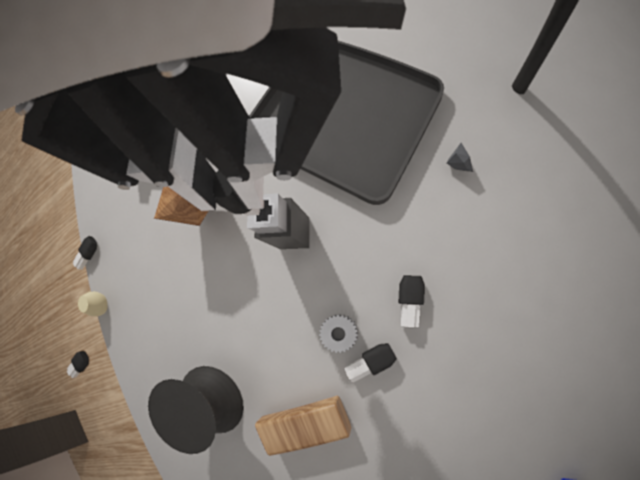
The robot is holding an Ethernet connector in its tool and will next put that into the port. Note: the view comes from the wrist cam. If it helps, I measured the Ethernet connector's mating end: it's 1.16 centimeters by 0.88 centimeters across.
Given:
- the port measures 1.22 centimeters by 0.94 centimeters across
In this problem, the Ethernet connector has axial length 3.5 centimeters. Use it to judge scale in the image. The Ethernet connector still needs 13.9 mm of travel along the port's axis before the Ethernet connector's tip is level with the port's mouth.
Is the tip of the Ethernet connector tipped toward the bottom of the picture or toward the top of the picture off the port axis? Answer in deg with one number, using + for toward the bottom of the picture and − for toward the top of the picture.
0
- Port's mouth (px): (262, 210)
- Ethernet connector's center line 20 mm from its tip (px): (237, 192)
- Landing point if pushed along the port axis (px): (262, 210)
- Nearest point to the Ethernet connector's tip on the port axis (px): (253, 204)
